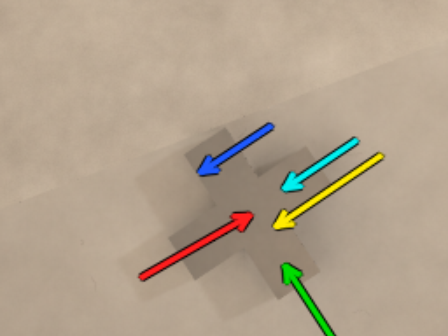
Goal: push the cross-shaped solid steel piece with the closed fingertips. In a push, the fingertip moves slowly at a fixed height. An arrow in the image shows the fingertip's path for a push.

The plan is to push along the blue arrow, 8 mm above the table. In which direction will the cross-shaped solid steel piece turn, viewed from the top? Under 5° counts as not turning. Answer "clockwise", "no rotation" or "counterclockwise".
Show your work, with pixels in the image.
The push goes from (270, 126) to (201, 171).
In the image, it goes mostly left.
The center of mass is at (251, 212).
The push's line passes above the center of mass.
Pushing left, above the center of mass, turns it counterclockwise.
Answer: counterclockwise
